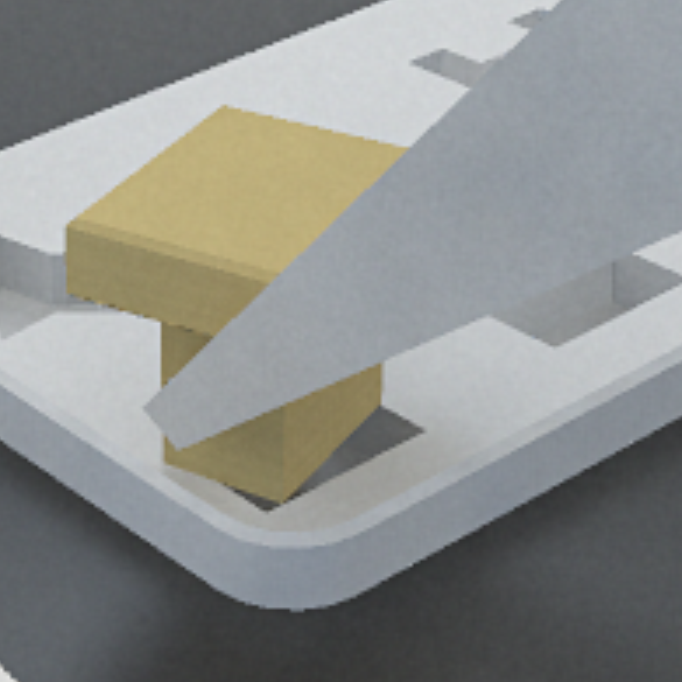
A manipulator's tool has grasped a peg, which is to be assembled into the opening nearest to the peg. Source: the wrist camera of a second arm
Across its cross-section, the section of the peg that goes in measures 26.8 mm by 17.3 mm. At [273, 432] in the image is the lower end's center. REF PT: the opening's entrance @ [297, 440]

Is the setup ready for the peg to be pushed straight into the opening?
Not yet. Turn the peg 18 degrees clockwise, as seen from its tail end. Shift the peg 3.1 mm to the right and 1.6 mm nearer to the camera. Then slide it straight in.
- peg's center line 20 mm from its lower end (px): [275, 299]
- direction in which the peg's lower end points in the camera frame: [0.08, 0.85, 0.52]

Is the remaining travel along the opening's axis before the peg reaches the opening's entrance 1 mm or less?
yes
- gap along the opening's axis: 0.1 mm
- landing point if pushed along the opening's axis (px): [273, 433]
